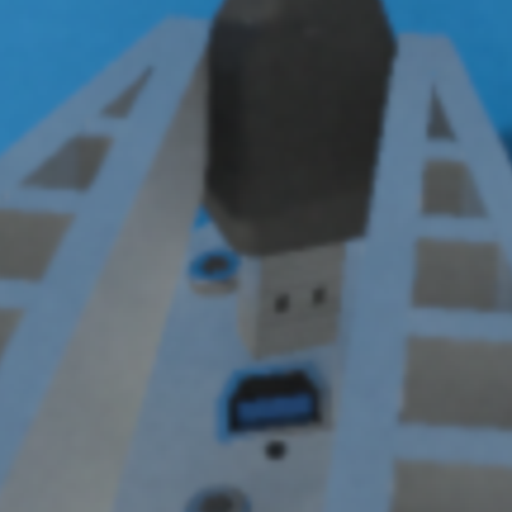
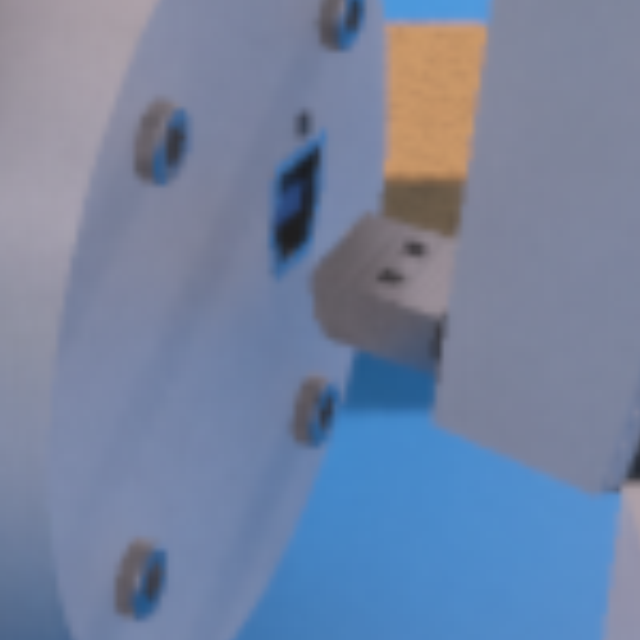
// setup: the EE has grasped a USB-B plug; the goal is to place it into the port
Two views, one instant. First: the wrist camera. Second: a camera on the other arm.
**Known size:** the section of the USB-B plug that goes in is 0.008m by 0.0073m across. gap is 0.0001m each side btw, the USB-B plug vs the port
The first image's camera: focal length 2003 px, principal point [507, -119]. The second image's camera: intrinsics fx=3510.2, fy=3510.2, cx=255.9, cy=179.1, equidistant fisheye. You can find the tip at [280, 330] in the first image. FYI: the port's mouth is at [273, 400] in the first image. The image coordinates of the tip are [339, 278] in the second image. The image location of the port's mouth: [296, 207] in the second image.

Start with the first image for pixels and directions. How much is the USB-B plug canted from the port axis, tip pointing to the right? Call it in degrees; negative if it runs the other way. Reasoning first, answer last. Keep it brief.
Tip at [280, 330]
30 mm back along its center line: [304, 35]
If it were straight, that would be at [249, 47]
The difference has a component of 56.7 px to the right
At about 11.94 px/mm, that's 56.7 / 11.94 = 4.7 mm
Its tail end leans asin(4.7 / 30) = 9° that way, so its tip points to the left
So: -9

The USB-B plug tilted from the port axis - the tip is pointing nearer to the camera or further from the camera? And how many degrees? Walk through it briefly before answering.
If it were straight, the USB-B plug would be seen about 51° from end-on
It's seen about 55° from end-on
Its tail end leans 55 - 51 = 4° further from the camera, so its tip points nearer to the camera
So: nearer, 4°

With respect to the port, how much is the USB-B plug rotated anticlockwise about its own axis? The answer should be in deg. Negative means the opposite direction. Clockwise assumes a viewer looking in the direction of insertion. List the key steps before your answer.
Across its tip, its midline runs from [238, 338] to [321, 321]
Matched to the port, that would run from [236, 329] to [324, 330]
So it's rolled about 20° anticlockwise
So: +20

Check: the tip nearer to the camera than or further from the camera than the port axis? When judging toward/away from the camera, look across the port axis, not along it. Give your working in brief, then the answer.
The first image: tip at [280, 330], port at [273, 400]
The second image: tip at [339, 278], port at [296, 207]
Let g be the gap along the axis, d the offset away from the first image's camera, and s the offset to the right in the first image
s ≈ 1.3 mm
In the first image it looks 6.1 mm out along the axis: 0.76 g + 0.65 d = 6.1
In the second image it looks 4.5 mm across the axis (down is positive): 0.91 d + 0.42 s = 4.5
Solving: g = 4.3 mm, d = 4.3 mm
So: further
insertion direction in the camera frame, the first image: [0.04, 0.89, 0.45]
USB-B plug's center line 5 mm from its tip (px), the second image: [397, 298]
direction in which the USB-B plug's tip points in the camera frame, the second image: [-0.85, -0.28, 0.45]
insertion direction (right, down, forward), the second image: [-0.92, -0.18, 0.34]
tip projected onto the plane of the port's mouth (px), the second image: [287, 267]
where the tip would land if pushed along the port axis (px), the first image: [284, 366]

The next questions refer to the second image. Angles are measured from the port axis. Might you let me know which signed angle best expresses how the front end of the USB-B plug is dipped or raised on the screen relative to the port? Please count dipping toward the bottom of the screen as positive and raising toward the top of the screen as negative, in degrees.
-6°

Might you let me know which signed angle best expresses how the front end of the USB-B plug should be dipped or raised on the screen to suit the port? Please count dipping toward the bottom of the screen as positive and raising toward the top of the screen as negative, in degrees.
+6°
